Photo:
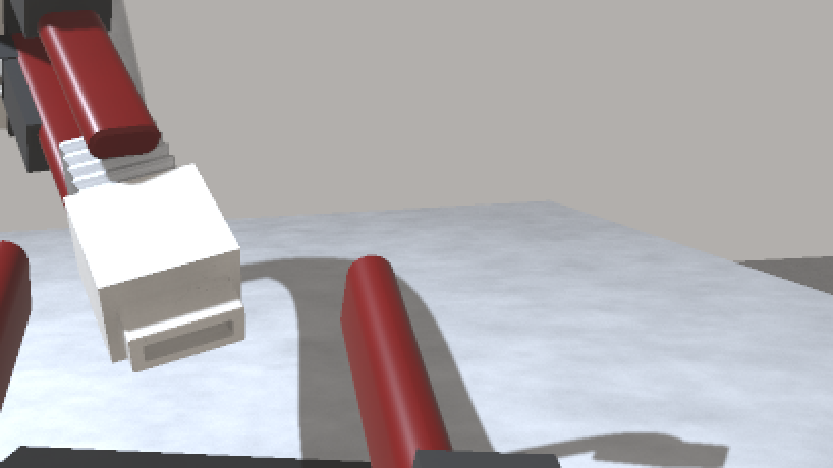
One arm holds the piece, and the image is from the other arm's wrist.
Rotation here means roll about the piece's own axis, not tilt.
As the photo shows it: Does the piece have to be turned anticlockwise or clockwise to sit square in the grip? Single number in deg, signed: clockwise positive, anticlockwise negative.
+10
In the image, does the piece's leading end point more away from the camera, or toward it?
toward
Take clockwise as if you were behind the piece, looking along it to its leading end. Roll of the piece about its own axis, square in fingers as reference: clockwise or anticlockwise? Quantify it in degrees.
clockwise, 10°
